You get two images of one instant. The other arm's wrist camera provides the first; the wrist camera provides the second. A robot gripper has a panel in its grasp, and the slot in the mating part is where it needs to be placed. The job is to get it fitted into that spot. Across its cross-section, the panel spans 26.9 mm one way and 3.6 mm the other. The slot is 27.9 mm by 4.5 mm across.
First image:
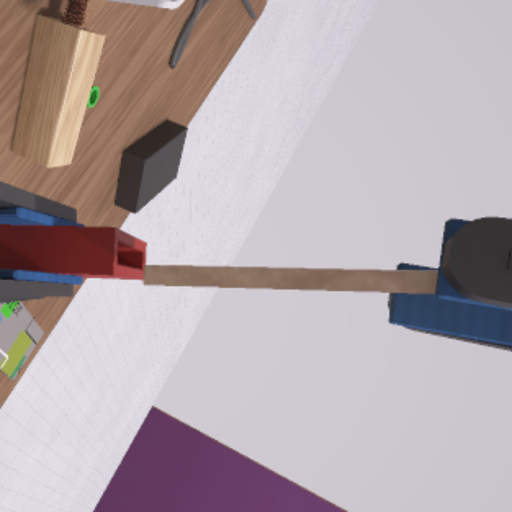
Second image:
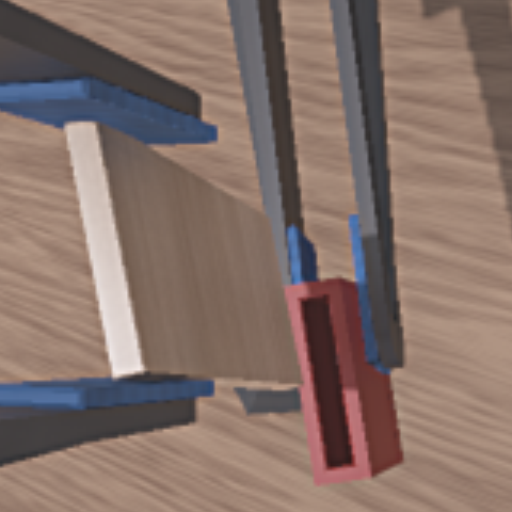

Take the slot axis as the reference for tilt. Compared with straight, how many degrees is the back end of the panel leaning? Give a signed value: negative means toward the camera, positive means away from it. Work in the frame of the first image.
-2°
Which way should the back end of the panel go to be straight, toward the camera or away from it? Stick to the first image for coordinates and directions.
Away from the camera, by 2°.
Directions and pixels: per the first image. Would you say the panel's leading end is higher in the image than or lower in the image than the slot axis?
lower
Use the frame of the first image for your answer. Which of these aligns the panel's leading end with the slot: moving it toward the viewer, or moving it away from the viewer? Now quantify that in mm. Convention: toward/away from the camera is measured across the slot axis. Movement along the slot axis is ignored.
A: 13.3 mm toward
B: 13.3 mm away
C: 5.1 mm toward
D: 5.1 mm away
B
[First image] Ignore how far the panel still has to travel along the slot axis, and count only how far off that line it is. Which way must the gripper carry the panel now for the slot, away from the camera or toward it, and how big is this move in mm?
Away from the camera, 13.3 mm.
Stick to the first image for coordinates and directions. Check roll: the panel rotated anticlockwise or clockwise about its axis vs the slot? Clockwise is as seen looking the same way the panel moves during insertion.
anticlockwise
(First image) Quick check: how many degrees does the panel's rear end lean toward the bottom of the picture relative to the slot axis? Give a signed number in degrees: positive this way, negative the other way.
-1
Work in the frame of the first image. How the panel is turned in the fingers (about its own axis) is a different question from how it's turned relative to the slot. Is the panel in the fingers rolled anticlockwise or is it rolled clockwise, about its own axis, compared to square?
anticlockwise
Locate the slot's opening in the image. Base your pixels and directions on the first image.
(132, 257)
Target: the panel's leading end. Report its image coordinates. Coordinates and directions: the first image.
(158, 273)
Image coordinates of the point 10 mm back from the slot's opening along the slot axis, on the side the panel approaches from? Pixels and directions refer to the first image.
(176, 258)
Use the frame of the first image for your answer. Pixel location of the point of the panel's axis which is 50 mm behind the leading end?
(432, 280)
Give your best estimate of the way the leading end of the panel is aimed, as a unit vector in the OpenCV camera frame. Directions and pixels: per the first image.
[-0.97, -0.03, 0.23]
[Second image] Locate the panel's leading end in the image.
(276, 303)
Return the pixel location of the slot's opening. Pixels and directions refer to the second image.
(326, 381)
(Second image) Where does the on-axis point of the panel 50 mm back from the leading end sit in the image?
(154, 262)
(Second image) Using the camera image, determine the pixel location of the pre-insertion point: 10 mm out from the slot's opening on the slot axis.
(311, 382)
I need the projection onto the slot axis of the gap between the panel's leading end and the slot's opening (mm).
8.4 mm
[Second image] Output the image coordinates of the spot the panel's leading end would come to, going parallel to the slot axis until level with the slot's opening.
(290, 306)
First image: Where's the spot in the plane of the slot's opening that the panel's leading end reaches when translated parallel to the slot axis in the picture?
(117, 272)
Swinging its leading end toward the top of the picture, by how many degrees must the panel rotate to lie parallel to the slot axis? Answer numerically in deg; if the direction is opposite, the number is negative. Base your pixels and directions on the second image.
2
